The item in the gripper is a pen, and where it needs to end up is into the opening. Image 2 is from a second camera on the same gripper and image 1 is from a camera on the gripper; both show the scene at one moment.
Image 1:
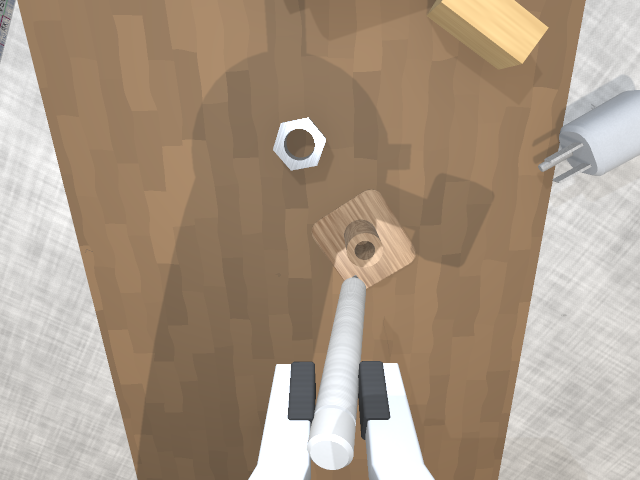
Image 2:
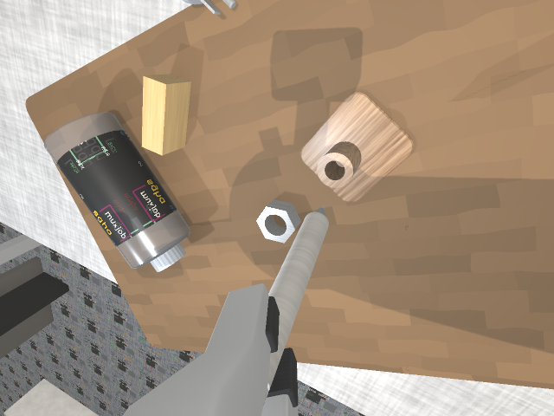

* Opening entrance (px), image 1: (364, 250)
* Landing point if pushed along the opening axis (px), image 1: (350, 251)
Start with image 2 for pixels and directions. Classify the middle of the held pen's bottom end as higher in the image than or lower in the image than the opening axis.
Lower
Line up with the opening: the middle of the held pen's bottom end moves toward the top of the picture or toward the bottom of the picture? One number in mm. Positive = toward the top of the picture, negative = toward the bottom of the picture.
7.2
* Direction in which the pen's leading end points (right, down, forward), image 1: [0.15, -0.33, 0.93]
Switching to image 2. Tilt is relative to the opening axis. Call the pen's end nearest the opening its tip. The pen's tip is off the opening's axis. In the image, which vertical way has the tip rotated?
Up
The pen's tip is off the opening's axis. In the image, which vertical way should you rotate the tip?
Down
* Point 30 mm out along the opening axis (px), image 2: (319, 189)
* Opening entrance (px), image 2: (334, 170)
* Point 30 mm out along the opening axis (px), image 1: (371, 272)
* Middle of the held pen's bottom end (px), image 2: (323, 206)
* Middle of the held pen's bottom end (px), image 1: (355, 276)
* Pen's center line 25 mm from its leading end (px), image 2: (309, 238)
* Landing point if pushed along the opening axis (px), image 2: (338, 183)
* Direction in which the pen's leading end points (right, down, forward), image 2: [0.33, -0.52, 0.79]
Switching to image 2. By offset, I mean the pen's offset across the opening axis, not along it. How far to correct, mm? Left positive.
2.8 mm
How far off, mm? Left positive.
-2.8 mm
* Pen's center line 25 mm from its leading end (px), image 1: (351, 302)
